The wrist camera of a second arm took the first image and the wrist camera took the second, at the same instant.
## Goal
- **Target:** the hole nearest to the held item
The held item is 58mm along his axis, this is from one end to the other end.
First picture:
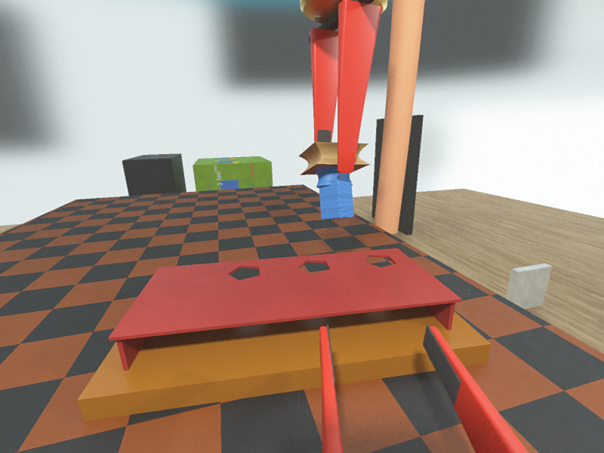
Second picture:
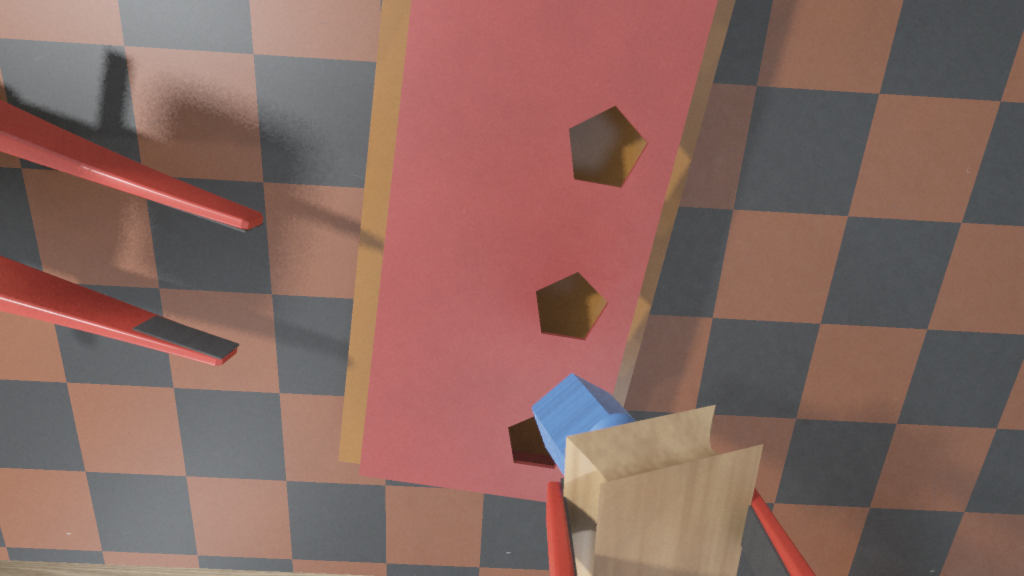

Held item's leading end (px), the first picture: [337, 218]
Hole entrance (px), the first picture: [314, 266]
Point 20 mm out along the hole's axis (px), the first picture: [314, 245]
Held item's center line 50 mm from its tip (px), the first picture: [332, 160]
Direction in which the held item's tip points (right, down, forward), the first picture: [0.07, 1.00, -0.01]
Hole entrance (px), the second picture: [569, 308]
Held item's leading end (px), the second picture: [569, 410]
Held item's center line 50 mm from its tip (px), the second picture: [653, 519]
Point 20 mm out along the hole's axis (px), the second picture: [576, 328]
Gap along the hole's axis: 42.9 mm
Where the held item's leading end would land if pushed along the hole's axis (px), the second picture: [556, 353]
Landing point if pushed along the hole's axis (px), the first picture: [336, 264]
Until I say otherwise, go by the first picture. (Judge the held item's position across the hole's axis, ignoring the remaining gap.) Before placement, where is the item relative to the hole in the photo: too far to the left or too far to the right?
It's too far to the right.
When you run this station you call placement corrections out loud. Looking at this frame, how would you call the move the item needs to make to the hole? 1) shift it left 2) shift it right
1
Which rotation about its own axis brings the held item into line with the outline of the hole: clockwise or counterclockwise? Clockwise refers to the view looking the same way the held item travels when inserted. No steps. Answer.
Clockwise
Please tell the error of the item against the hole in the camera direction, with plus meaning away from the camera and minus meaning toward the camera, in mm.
+3.5 mm
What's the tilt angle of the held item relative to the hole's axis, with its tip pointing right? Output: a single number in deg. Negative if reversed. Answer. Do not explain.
4
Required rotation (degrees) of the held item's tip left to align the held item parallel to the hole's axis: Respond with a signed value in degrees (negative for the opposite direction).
4
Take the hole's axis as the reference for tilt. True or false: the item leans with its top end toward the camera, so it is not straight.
False
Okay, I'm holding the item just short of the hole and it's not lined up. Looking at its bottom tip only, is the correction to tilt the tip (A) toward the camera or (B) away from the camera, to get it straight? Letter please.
B
